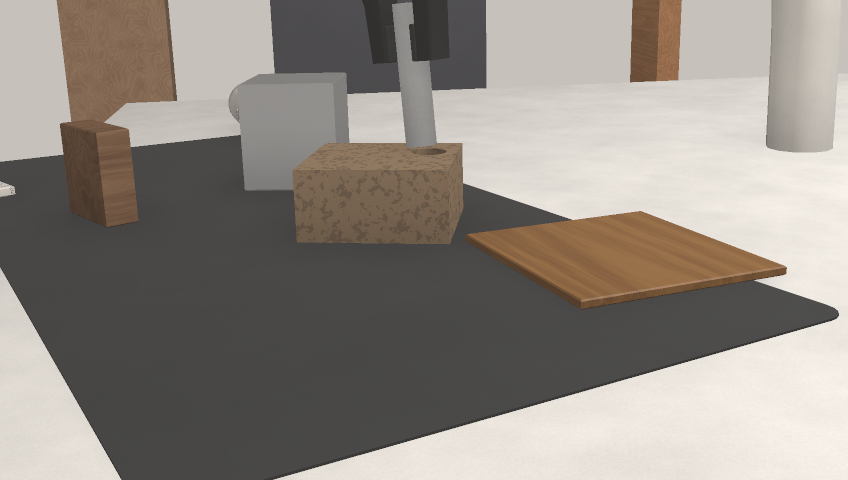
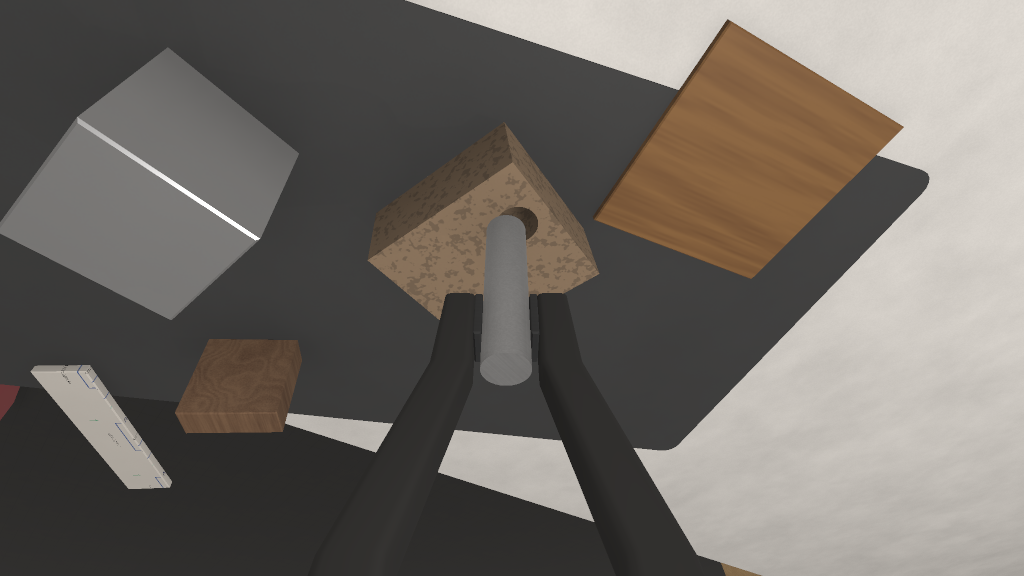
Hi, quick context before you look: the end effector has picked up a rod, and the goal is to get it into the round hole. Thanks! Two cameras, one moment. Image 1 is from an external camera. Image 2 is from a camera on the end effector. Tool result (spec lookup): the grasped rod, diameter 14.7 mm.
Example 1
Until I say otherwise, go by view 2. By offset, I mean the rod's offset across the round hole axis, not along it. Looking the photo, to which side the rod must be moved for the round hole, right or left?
Right
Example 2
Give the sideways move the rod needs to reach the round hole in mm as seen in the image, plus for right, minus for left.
+4.4 mm
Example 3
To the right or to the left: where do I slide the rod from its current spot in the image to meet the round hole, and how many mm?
To the right, 4.4 mm
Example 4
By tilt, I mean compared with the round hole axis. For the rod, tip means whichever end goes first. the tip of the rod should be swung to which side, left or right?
left
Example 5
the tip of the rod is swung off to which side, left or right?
right
